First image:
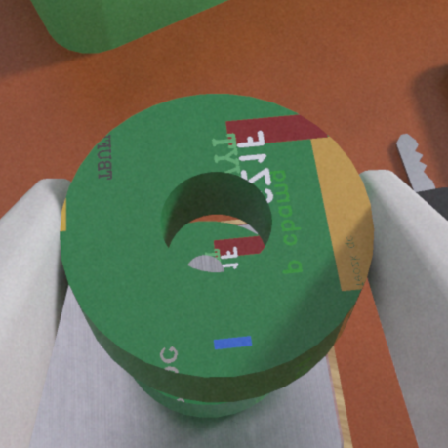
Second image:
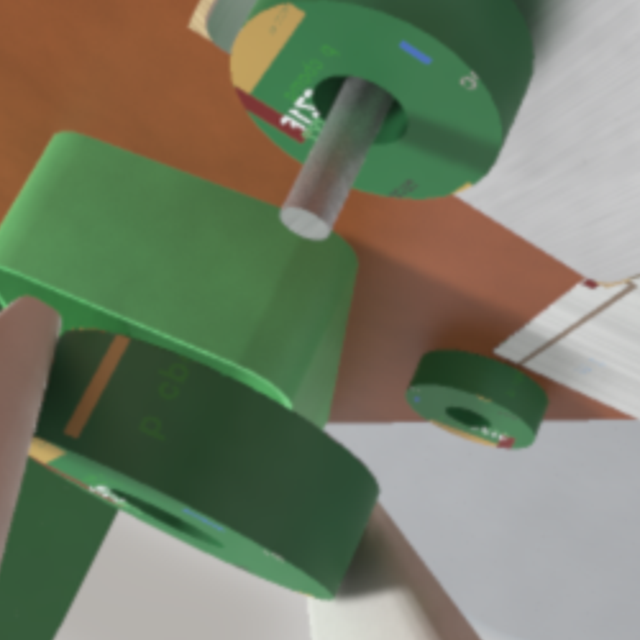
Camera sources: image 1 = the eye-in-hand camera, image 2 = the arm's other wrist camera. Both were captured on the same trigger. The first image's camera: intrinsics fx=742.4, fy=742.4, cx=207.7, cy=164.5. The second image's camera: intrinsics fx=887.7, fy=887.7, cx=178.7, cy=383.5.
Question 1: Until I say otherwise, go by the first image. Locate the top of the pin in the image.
[204, 273]
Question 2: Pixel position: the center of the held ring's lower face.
[217, 259]
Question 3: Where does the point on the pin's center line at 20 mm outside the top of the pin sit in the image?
[202, 235]
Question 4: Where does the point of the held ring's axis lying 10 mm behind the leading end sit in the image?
[216, 233]
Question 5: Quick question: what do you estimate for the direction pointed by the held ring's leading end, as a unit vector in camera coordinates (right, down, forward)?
[0.02, 0.51, 0.86]
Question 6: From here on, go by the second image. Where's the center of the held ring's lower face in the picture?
[215, 419]
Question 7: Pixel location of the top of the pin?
[304, 223]
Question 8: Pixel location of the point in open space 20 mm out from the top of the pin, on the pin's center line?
[251, 331]
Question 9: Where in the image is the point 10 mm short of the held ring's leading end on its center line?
[182, 486]
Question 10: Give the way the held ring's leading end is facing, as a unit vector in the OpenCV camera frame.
[0.45, -0.87, 0.23]
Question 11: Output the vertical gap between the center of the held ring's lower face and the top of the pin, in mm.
38
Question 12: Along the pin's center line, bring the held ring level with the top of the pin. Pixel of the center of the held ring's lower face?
[328, 189]
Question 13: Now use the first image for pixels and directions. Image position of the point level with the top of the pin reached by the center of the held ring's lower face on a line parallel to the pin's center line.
[218, 329]
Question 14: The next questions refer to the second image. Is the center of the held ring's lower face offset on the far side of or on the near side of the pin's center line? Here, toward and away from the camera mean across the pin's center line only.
Near side
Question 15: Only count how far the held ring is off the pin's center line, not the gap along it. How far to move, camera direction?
13 mm away from the camera.
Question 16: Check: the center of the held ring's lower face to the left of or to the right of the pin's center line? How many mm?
1 mm right
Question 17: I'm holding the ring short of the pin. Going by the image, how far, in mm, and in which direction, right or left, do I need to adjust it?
1 mm, left
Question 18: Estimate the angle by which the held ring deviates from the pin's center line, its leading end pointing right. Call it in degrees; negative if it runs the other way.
0
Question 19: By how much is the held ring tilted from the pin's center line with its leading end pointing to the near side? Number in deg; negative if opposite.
1
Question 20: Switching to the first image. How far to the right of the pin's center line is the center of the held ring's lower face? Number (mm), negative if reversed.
2
